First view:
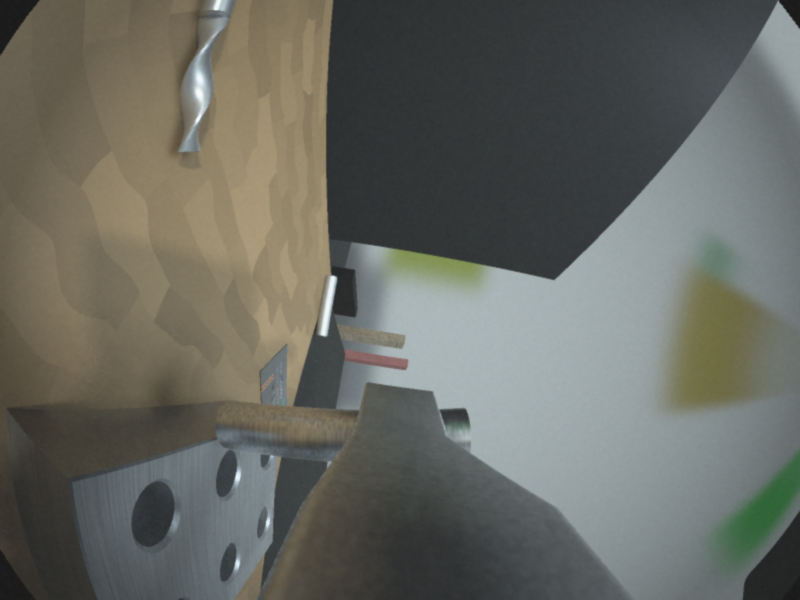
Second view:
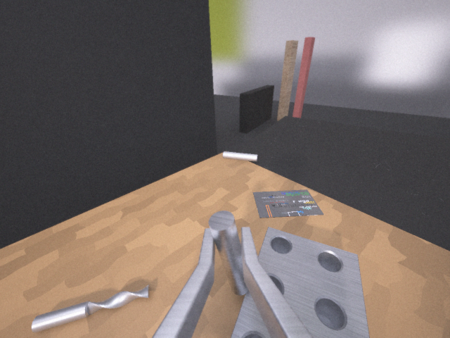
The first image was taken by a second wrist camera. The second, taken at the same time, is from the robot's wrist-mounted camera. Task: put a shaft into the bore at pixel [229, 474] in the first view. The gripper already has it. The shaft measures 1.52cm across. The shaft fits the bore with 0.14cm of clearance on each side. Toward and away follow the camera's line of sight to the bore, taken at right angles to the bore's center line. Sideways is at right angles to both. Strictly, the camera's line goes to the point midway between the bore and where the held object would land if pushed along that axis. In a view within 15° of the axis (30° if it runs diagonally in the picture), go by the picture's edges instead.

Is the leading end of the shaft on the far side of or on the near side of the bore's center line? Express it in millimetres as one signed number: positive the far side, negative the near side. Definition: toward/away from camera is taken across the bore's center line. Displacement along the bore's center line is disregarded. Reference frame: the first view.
-16.8
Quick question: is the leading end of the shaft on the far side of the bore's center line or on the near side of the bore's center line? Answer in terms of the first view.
Near side
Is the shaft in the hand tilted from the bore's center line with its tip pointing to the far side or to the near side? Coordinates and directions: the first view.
Far side
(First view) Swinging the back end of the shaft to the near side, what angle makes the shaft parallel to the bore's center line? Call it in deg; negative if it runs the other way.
-7
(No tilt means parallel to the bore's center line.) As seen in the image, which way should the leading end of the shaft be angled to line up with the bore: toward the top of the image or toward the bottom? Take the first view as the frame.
top
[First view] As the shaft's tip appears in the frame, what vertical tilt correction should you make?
Tip tilted up
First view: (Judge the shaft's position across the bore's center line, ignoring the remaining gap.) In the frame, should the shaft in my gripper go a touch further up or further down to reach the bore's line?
down
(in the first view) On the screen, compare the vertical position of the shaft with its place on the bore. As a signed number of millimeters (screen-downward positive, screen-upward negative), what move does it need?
+16.5 mm
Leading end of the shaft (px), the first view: [228, 424]
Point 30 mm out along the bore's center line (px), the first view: [311, 497]
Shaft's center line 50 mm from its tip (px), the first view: [391, 436]
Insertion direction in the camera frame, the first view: [-0.99, -0.16, -0.07]
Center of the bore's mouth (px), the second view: [270, 286]
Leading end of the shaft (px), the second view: [240, 284]
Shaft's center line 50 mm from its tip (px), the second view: [227, 242]
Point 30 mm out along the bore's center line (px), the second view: [274, 263]
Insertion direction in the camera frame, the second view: [0.03, 0.85, 0.52]
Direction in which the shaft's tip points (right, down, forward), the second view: [0.19, 0.84, 0.51]
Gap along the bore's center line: 3.0 mm
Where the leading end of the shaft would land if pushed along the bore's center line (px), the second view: [240, 286]
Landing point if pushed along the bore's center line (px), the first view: [220, 421]
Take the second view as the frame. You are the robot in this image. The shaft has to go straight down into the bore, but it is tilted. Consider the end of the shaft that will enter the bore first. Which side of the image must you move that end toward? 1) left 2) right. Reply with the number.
1
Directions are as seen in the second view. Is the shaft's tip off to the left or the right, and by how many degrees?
The right, 9°
